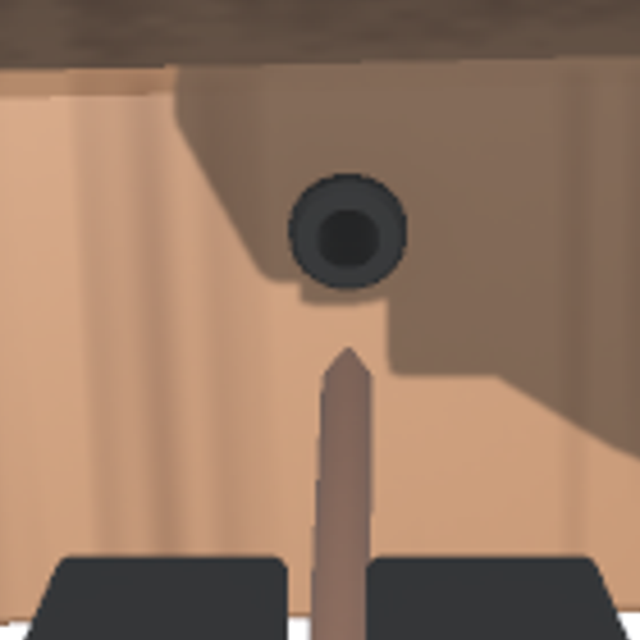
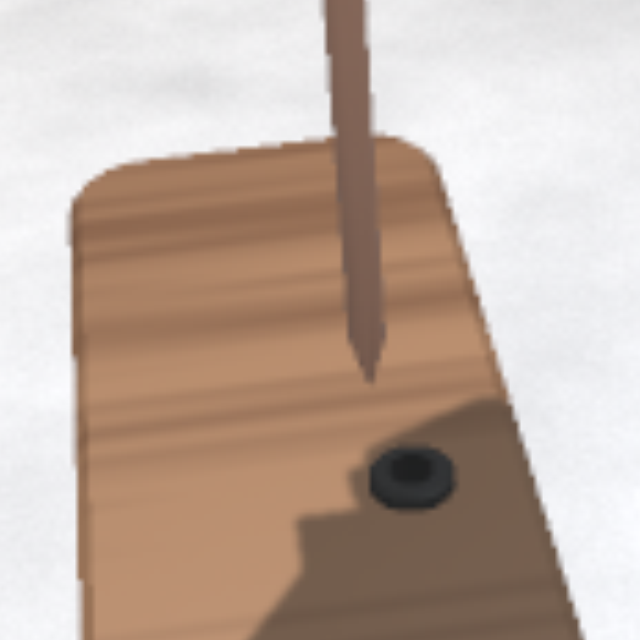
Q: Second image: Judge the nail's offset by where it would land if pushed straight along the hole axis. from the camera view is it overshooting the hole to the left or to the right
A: to the left
